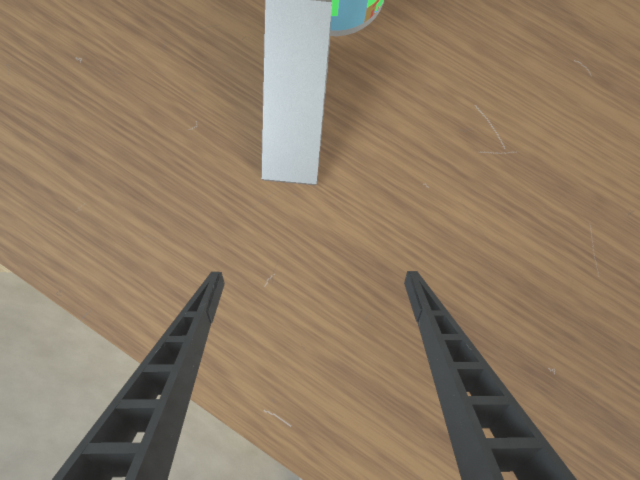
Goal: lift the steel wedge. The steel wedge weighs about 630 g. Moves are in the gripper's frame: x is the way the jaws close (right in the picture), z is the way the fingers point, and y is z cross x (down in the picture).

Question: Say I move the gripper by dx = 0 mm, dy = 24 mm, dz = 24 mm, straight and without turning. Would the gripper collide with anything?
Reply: No
